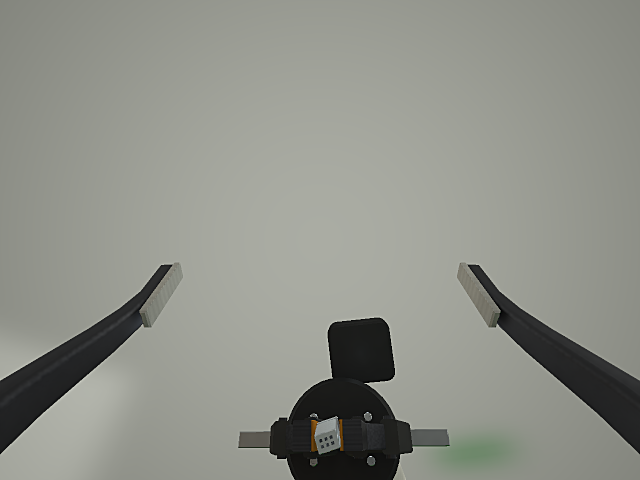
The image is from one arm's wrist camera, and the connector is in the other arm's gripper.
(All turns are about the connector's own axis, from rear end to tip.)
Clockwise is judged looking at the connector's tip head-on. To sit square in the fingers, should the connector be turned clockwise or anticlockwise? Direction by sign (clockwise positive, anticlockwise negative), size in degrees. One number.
+16

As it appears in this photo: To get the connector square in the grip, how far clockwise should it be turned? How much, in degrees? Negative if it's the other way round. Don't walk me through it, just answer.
+16
